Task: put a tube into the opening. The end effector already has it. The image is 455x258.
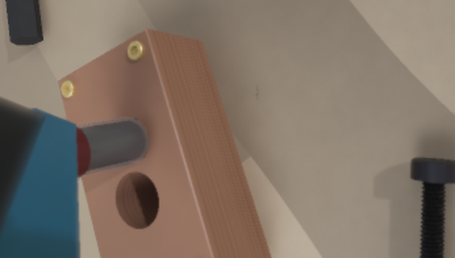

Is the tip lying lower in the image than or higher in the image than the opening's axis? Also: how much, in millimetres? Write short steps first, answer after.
Tip at (133, 139), opening at (136, 200)
Gap along the axis ≈ 0.8 mm
Pushed straight in, it lands at (135, 139)
Its miss has a component of 60.3 px toward the top of the picture
Scale that way ≈ 3.16 px/mm
Offset = 60.3 / 3.16 = 19.1 mm
Final answer: 19.1 mm higher

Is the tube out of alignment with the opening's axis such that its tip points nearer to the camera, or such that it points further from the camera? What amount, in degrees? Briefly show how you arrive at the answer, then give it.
If it were straight, the tube would be seen about 40° from end-on
It's seen about 43° from end-on
Its back end leans 43 - 40 = 3° further from the camera, so its tip points nearer to the camera
Final answer: 3 deg nearer

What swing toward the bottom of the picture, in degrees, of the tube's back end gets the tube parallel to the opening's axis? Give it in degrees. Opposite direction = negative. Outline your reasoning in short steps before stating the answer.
Tip at (133, 139)
20 mm back along its center line: (86, 148)
If it were straight, that would be at (88, 142)
The difference has a component of 5.8 px toward the bottom of the picture
At about 3.48 px/mm, that's 5.8 / 3.48 = 1.7 mm
Its back end leans asin(1.7 / 20) = 5° that way, so its tip points toward the top of the picture
Final answer: -5
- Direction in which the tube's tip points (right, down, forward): [0.63, -0.07, 0.77]
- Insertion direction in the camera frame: [0.60, 0.02, 0.80]
